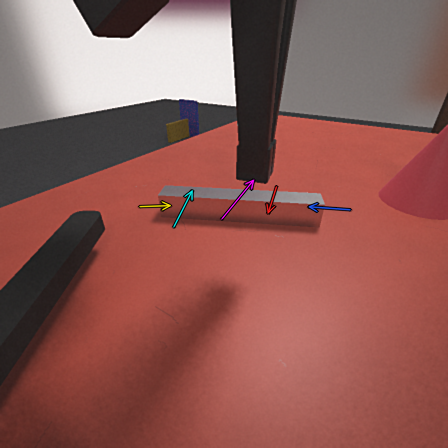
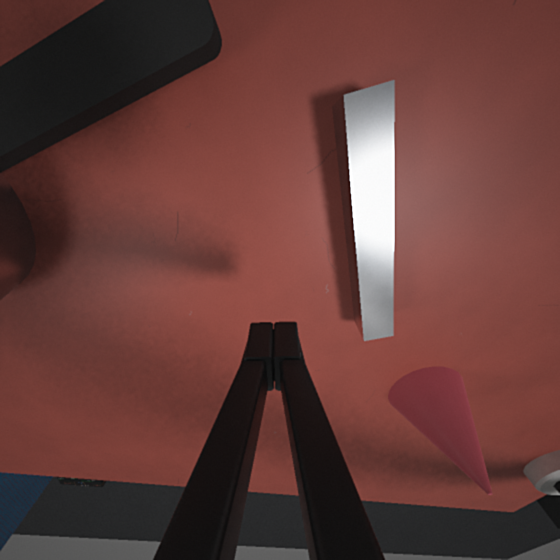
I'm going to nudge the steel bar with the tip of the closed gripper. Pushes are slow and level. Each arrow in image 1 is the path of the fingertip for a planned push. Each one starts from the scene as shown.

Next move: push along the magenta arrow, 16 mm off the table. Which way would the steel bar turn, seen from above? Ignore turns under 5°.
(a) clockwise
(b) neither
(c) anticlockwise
a

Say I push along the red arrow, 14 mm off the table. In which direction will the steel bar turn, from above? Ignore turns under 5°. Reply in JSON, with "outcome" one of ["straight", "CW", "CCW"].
{"outcome": "CW"}

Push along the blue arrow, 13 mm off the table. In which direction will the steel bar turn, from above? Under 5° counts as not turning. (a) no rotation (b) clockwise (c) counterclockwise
a

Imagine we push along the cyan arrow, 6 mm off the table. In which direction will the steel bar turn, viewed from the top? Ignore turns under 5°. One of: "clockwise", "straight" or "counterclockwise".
clockwise
